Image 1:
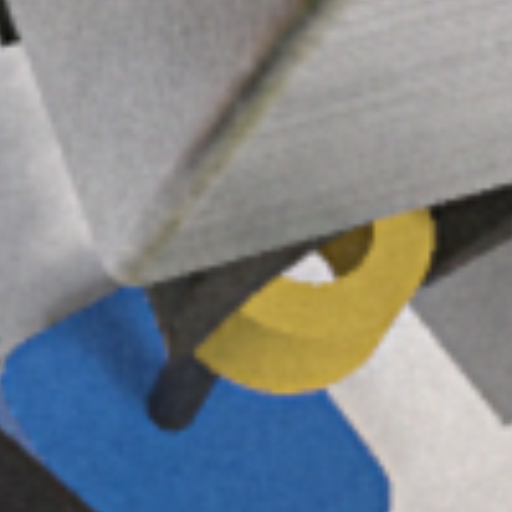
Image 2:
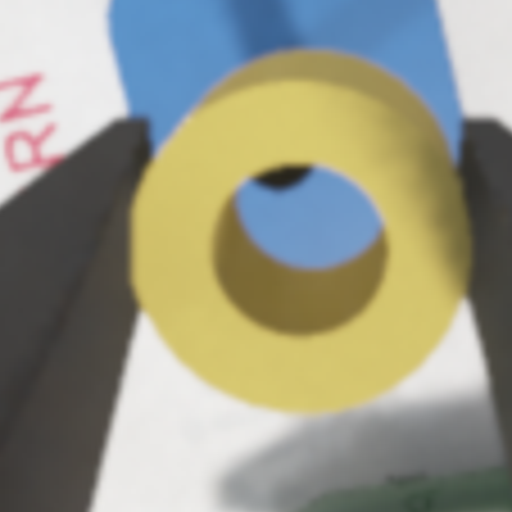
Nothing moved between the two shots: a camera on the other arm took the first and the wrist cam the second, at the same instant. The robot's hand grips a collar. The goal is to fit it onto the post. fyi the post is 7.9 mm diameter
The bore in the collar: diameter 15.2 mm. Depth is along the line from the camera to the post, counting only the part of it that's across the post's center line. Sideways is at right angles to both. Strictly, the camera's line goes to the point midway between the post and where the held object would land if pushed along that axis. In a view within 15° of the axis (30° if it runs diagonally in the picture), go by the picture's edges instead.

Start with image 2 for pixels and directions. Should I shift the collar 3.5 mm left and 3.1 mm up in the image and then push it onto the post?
No. Tilt the collar's back end 3 degrees right, pivoting on its leading end. Then make that move, and push it straight on.
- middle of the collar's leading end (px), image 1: (277, 289)
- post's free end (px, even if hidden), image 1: (235, 289)
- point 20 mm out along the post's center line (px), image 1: (271, 225)
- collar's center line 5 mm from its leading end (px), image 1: (284, 275)
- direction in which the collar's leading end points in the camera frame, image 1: [0.06, 0.39, 0.92]
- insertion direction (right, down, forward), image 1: [0.01, 0.41, 0.91]
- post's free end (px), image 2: (278, 153)
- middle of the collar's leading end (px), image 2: (312, 193)
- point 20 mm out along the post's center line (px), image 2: (274, 197)
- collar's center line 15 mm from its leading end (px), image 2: (303, 232)
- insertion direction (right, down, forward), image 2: [0.00, -0.11, 0.99]
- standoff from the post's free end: 4.4 mm
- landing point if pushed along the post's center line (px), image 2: (312, 183)
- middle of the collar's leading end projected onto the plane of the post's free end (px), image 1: (269, 303)
